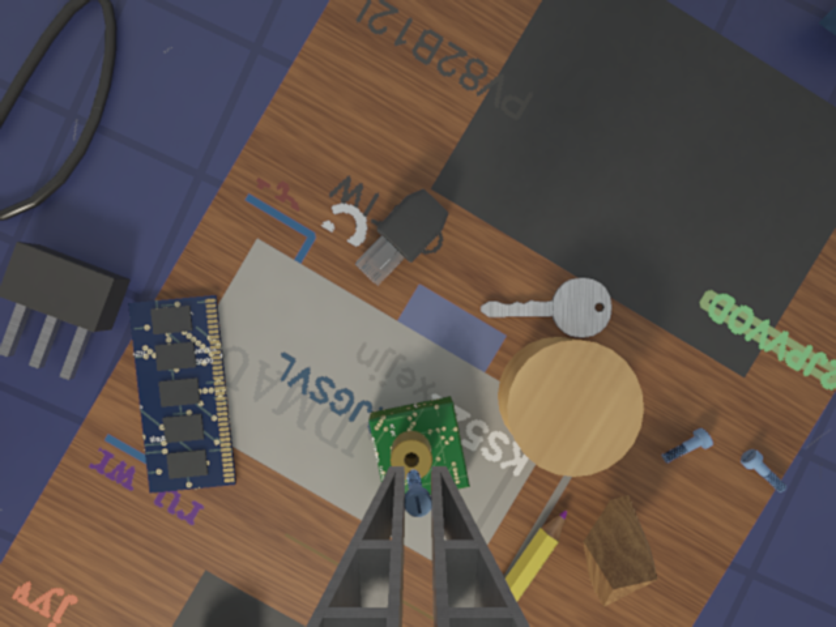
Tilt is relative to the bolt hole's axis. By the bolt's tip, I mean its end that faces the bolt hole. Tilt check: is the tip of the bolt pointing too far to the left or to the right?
left
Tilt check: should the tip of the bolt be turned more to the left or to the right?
right
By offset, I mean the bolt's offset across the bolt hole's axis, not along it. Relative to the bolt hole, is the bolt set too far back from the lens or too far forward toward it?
Too far forward toward the lens, 3.1 mm.
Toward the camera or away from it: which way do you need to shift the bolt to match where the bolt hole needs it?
Away
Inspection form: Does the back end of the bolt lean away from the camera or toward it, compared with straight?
The back end leans 6° away from the camera.
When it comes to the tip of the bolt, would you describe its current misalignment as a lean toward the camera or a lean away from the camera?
Toward
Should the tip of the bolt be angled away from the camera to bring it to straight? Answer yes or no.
yes
